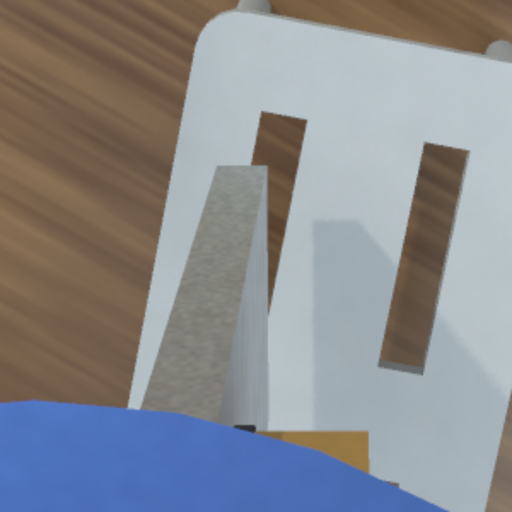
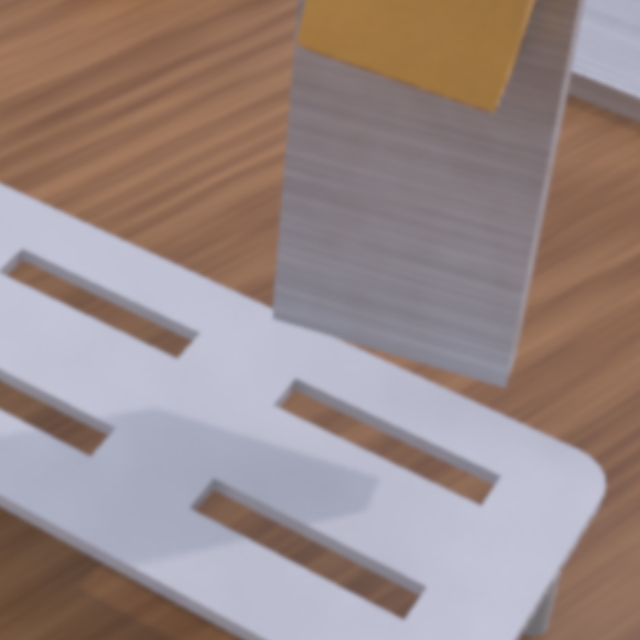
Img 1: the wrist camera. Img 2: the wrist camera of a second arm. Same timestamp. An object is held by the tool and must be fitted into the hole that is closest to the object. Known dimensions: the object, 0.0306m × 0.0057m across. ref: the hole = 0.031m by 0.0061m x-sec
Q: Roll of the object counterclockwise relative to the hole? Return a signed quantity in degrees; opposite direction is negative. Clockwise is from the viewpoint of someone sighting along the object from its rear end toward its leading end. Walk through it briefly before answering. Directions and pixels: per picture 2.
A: Across its leading end, its midline runs from (279, 305) to (510, 373)
Matched to the hole, that would run from (288, 291) to (502, 388)
So it's rolled about 11° counterclockwise
Answer: +11

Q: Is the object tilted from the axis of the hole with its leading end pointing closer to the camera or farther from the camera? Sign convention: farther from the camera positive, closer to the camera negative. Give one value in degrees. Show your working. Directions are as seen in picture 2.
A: Leading end at (392, 338)
30 mm back along its center line: (417, 159)
If it were straight, that would be at (417, 159)
The difference has a component of 0.0 px closer to the camera
At about 5.43 px/mm, that's 0.0 / 5.43 = 0.0 mm
Its rear end leans asin(0.0 / 30) = 0° that way
Answer: 0

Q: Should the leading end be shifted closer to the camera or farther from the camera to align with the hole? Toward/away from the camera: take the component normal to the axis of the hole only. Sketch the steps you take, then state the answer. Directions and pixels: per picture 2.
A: Picture 2: leading end at (392, 338), hole at (385, 440)
Picture 1: leading end at (243, 292), hole at (262, 229)
Let g be the gap along the axis, d the offset away from picture 2's camera, and s the offset to the right in picture 2
s ≈ -0.9 mm
In picture 2 it looks 12.8 mm out along the axis: 0.67 g + 0.74 d = 12.8
In picture 1 it looks -0.9 mm across the axis (right is positive): -0.93 d - 0.36 s = -0.9
Solving: g = 17.7 mm, d = 1.3 mm
Answer: closer
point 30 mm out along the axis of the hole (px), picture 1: (244, 329)
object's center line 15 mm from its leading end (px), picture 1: (232, 350)
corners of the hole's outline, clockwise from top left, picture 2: (295, 378), (501, 475), (481, 506), (272, 405)
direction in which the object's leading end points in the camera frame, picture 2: [0.00, 0.77, 0.64]
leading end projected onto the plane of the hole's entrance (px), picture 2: (379, 431)
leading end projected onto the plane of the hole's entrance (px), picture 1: (253, 237)
